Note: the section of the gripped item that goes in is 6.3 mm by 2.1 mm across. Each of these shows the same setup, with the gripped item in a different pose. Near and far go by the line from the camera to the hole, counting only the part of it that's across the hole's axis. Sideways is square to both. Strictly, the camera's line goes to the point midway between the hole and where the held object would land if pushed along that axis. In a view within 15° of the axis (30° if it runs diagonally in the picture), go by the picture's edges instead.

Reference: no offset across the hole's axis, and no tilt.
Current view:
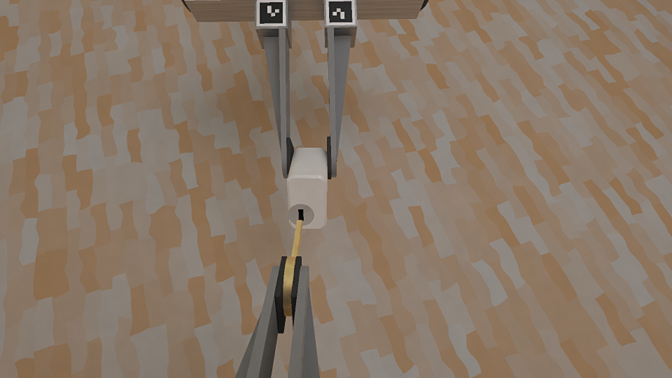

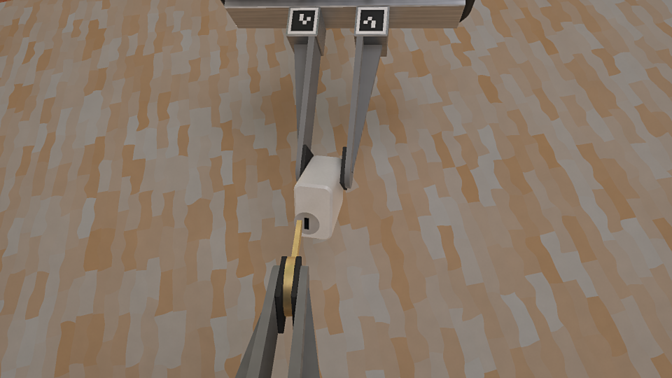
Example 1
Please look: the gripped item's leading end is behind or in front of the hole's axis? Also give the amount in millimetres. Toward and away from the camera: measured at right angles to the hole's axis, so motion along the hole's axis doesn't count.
in front, 2 mm
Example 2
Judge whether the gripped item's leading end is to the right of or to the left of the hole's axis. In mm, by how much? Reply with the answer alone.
left, 3 mm
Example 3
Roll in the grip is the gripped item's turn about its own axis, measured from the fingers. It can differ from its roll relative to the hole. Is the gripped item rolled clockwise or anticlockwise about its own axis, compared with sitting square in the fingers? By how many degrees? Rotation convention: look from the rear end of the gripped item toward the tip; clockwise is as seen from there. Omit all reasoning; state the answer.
0°
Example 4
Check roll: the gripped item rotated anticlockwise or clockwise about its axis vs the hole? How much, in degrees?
0°
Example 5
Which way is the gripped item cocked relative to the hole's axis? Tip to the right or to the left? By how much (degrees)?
left, 11°
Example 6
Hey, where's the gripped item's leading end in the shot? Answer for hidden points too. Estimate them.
(300, 222)
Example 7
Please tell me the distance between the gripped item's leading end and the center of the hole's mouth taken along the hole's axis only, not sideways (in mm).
3 mm

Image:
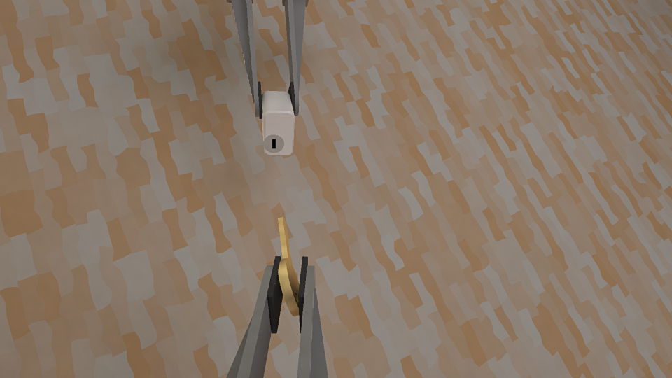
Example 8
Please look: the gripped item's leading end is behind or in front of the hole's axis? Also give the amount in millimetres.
behind, 2 mm
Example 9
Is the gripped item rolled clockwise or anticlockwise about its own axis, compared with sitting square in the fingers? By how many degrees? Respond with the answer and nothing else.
anticlockwise, 14°
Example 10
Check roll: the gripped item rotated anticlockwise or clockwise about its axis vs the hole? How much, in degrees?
anticlockwise, 19°
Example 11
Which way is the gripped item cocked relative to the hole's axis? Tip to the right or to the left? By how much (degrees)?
left, 1°
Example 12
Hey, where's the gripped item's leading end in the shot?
(281, 218)
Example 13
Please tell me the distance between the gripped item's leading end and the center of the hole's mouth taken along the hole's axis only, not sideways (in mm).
66 mm

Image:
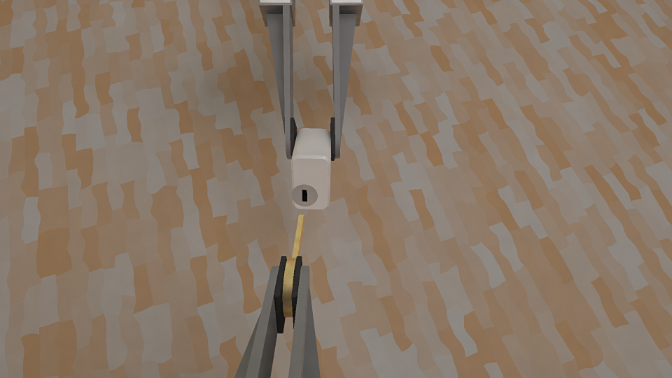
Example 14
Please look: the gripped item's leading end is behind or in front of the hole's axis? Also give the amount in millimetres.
behind, 4 mm
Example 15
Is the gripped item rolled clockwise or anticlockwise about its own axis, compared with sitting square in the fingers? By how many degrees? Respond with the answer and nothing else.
0°
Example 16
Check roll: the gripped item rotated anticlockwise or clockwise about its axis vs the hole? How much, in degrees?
anticlockwise, 1°
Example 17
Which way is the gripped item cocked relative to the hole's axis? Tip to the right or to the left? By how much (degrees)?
right, 1°
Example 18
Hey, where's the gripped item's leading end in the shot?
(302, 215)
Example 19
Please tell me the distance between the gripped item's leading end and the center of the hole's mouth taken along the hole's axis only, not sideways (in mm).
11 mm

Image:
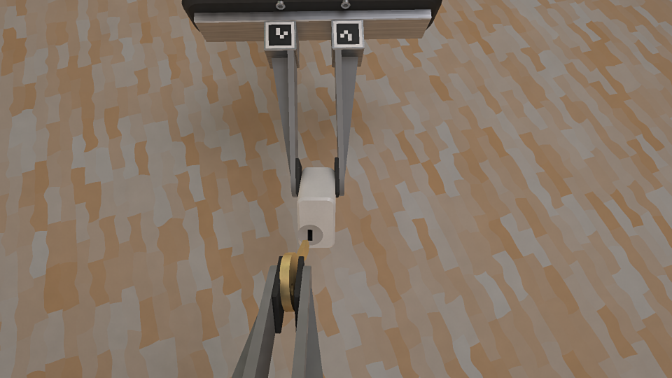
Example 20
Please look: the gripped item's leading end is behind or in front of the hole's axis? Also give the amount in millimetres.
behind, 1 mm
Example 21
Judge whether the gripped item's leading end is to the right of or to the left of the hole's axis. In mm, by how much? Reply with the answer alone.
left, 1 mm
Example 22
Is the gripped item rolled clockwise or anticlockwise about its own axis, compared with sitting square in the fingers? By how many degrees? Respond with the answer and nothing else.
anticlockwise, 6°
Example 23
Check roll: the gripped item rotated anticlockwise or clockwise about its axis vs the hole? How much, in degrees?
anticlockwise, 7°
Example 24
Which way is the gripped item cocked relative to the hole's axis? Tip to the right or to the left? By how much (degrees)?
right, 6°
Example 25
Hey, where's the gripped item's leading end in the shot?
(306, 244)
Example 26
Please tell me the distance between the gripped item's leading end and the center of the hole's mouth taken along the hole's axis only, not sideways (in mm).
6 mm

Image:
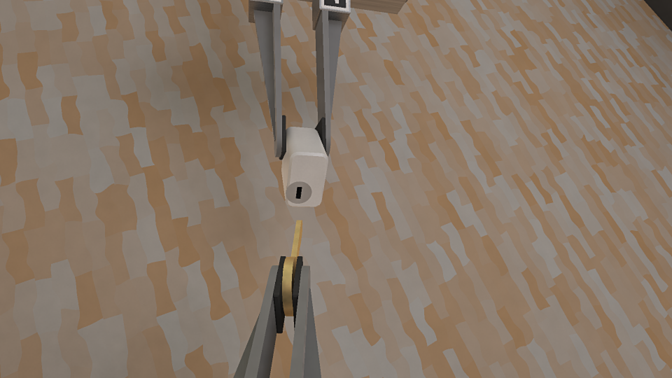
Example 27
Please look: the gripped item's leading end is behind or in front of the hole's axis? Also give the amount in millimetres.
behind, 8 mm
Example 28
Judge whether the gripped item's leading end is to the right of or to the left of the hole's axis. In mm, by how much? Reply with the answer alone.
left, 2 mm
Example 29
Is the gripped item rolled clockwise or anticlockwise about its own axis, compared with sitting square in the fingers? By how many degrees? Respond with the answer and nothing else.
anticlockwise, 3°
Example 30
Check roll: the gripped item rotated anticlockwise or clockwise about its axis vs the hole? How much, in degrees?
anticlockwise, 11°
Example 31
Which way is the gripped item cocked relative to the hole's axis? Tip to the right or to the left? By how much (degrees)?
right, 10°
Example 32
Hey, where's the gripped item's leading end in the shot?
(300, 222)
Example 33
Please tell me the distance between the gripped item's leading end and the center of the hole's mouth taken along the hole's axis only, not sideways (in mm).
12 mm
